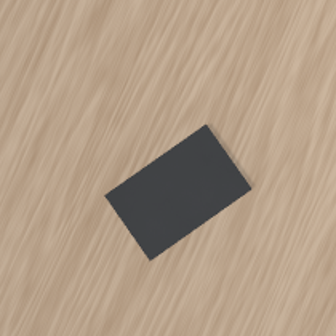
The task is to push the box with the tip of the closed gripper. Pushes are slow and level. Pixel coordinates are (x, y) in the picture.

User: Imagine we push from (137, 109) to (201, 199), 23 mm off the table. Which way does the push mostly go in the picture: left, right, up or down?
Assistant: down

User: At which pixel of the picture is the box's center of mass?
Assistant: (178, 191)

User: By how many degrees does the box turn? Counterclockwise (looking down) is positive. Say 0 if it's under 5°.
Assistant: -30
